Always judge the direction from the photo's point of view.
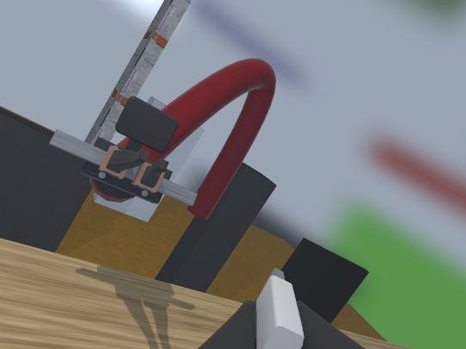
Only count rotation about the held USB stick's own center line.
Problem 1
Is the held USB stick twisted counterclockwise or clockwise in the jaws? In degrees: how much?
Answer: 28° clockwise
